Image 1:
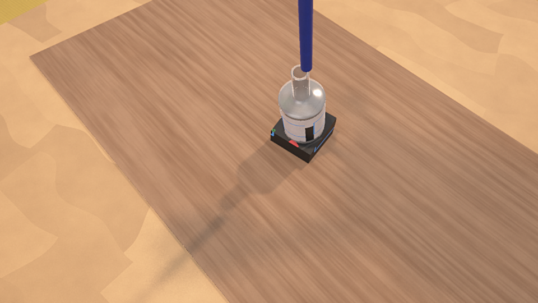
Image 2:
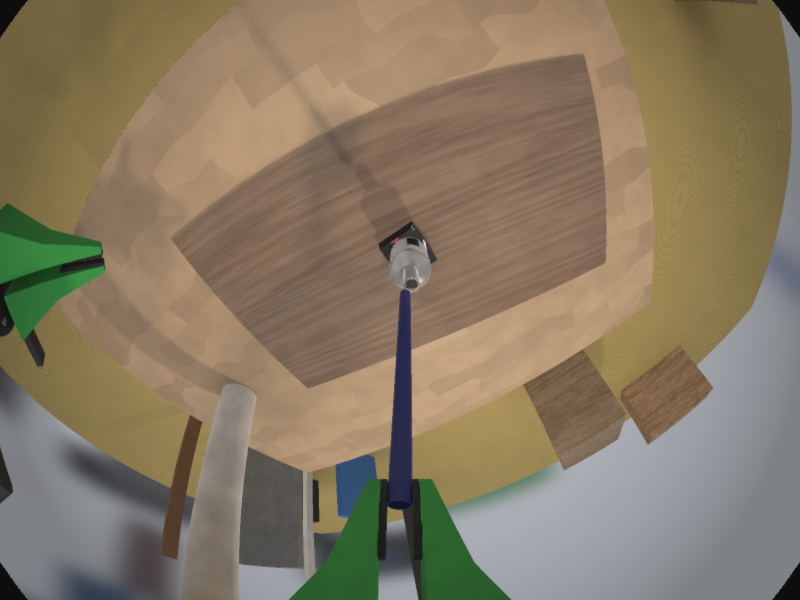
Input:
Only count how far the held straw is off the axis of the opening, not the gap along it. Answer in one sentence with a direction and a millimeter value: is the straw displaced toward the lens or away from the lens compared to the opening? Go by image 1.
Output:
It is displaced 4.0 mm toward the lens.
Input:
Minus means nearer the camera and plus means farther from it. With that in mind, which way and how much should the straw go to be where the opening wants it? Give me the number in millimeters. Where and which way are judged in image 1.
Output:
+4.0 mm
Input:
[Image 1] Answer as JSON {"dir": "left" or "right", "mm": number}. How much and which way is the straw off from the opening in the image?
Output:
{"dir": "right", "mm": 5.0}
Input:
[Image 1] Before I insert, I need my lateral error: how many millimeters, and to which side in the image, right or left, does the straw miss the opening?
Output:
5.0 mm, right
